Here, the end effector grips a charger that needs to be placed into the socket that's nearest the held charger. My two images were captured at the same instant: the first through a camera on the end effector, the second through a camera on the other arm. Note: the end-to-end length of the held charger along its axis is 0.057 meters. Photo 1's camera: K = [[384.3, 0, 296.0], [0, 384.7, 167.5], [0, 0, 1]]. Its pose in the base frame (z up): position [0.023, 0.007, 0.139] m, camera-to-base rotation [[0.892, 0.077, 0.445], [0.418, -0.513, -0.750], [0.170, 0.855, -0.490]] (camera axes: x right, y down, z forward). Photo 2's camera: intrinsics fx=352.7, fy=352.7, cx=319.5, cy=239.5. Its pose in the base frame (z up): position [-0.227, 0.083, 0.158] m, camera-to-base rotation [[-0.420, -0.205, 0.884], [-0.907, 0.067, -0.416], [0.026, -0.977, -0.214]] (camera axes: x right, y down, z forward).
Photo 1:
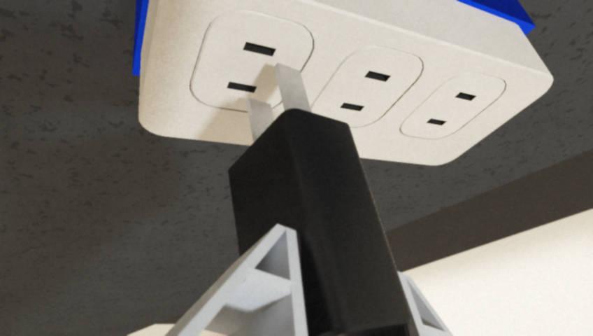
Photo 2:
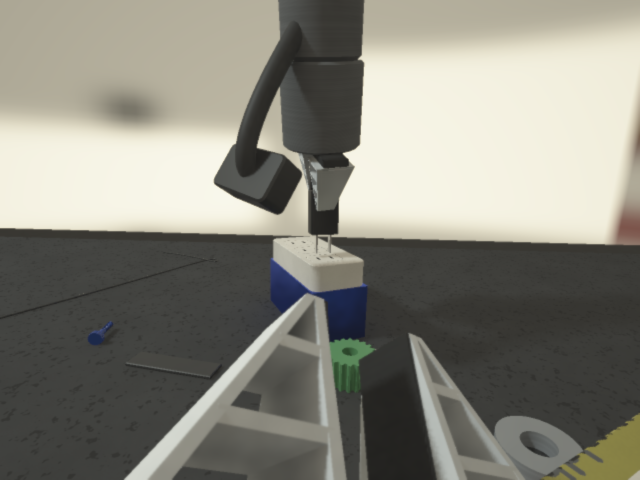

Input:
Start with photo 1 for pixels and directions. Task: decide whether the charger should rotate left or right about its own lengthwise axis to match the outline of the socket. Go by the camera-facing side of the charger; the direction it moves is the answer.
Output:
left

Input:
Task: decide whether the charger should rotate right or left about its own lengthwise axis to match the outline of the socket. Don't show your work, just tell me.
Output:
left

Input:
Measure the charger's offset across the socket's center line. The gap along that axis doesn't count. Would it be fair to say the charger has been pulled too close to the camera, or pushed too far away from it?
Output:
pushed

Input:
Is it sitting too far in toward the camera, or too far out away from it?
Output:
Too far out away from it

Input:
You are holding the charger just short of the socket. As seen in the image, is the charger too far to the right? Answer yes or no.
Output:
Yes

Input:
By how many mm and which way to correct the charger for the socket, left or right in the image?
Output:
4.4 mm left

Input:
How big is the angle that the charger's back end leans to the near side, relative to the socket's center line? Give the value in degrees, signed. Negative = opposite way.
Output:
-1

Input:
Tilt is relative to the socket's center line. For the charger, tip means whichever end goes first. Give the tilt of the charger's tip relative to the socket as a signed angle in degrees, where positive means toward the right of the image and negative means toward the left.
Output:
-2°

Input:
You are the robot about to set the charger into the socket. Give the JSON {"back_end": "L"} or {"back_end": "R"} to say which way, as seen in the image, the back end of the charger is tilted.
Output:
{"back_end": "R"}

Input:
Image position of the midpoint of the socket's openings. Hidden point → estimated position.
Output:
x=250, y=69

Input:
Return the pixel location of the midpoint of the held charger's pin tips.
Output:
x=271, y=85

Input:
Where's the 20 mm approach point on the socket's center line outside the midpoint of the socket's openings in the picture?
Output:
x=260, y=138

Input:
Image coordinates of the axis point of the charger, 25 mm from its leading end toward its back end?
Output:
x=292, y=177

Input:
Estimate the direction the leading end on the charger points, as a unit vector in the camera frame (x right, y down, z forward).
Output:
[-0.20, -0.86, 0.47]

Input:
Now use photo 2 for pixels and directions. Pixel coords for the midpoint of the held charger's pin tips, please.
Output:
x=322, y=252

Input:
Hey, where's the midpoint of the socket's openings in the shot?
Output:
x=324, y=258

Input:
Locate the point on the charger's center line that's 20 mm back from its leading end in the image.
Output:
x=323, y=231

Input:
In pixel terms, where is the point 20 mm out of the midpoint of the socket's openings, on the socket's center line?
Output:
x=325, y=236

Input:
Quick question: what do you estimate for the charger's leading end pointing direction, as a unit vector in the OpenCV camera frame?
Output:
[-0.01, 0.98, 0.18]

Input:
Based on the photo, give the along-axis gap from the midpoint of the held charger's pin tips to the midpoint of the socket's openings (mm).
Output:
3.8 mm

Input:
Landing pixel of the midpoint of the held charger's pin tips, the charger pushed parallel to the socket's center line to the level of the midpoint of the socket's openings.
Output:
x=322, y=256

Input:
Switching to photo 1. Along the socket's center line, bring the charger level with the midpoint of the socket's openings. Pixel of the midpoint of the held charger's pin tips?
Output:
x=269, y=73
